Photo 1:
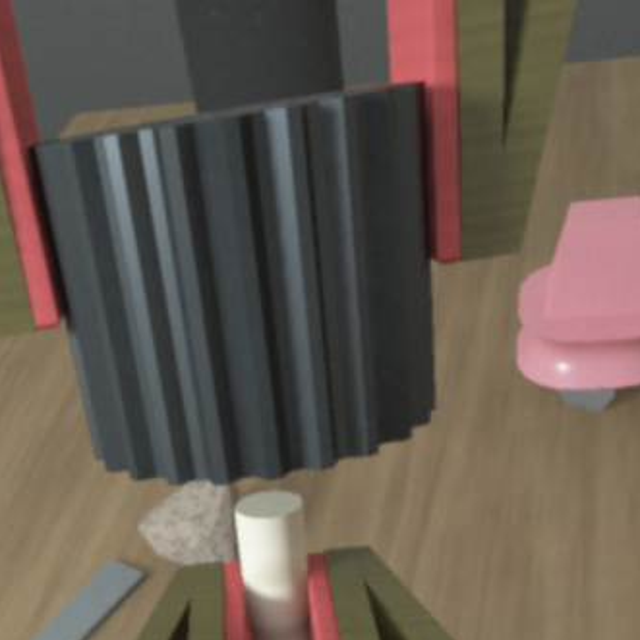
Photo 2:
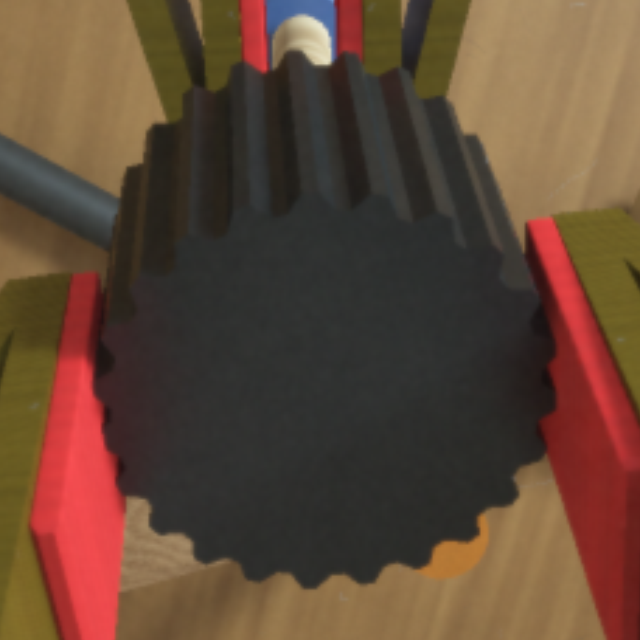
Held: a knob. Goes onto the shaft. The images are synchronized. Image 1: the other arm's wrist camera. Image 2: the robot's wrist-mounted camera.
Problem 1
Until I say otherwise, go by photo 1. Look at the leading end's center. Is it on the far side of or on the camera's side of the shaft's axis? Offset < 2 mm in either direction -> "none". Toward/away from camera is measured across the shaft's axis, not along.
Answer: none

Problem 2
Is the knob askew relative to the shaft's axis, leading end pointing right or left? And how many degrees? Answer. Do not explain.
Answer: 2 degrees right

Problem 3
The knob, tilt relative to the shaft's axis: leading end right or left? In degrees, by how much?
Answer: 2 degrees right

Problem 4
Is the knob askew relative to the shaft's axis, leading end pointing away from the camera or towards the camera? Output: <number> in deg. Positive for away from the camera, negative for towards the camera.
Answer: -3

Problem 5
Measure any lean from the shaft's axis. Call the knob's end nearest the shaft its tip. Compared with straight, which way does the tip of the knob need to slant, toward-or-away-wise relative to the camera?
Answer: Away from the camera
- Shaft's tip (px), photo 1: x=268, y=504
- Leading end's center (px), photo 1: x=262, y=423
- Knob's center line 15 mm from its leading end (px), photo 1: x=239, y=240
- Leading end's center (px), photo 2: x=307, y=239
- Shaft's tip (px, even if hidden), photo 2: x=308, y=207
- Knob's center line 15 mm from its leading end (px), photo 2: x=318, y=338
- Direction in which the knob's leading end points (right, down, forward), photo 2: [-0.02, -0.58, 0.81]
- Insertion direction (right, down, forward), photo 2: [0.02, -0.54, 0.84]
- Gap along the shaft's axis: 7.9 mm
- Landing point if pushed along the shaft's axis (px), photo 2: x=306, y=200
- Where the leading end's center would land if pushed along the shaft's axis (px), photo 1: x=270, y=506

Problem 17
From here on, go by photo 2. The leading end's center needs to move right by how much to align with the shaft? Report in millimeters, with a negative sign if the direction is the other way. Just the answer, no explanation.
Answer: 0.2

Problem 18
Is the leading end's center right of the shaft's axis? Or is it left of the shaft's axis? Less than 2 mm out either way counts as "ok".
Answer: ok

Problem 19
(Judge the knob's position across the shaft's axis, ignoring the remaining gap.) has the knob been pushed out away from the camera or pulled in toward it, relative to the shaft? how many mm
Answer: pulled in toward the camera, 0.6 mm

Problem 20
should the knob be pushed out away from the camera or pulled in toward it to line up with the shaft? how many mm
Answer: pushed out away from the camera, 0.6 mm
